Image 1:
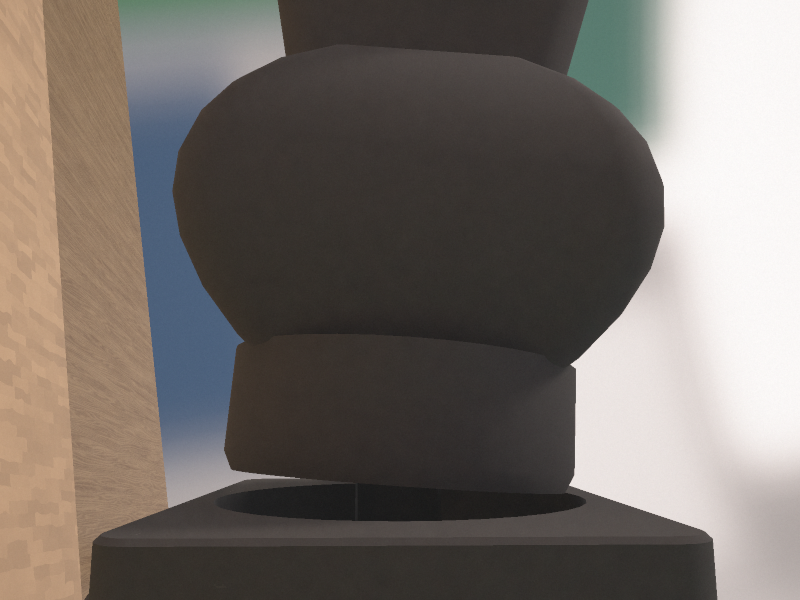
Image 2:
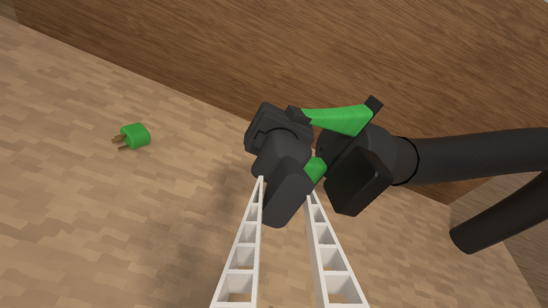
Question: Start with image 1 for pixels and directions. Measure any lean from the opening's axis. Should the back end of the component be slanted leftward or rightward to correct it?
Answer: It should be slanted leftward.
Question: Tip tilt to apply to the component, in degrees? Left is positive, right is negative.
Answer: -4°
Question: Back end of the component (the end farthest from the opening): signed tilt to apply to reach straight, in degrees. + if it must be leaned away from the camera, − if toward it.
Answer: -3°
